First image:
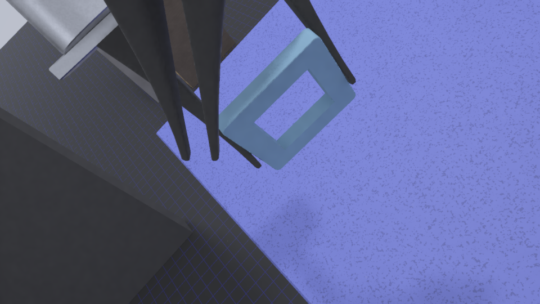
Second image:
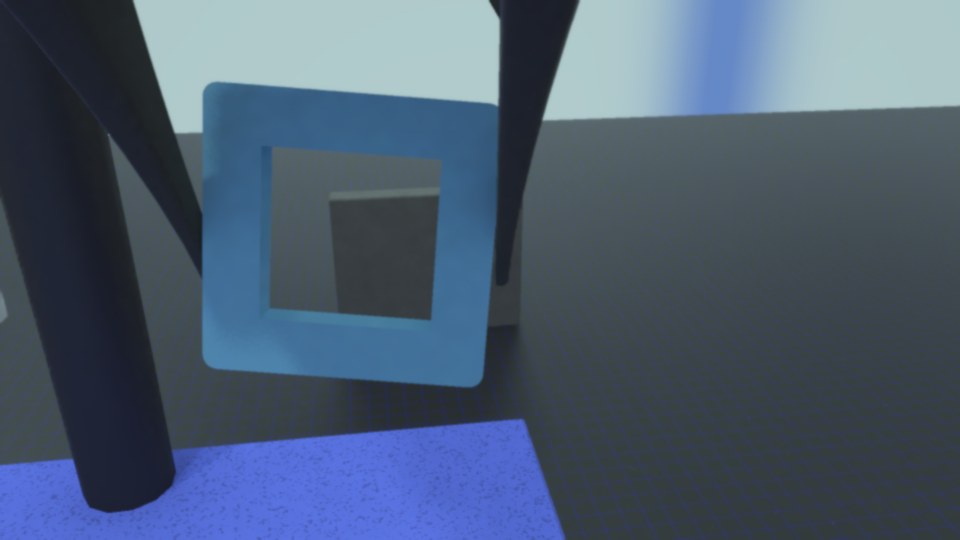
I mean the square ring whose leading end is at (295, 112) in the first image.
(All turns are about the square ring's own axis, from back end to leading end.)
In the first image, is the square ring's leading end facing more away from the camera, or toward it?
toward
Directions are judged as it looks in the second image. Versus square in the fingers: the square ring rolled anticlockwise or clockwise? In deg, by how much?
clockwise, 4 degrees
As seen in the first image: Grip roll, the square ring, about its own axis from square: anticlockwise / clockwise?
anticlockwise
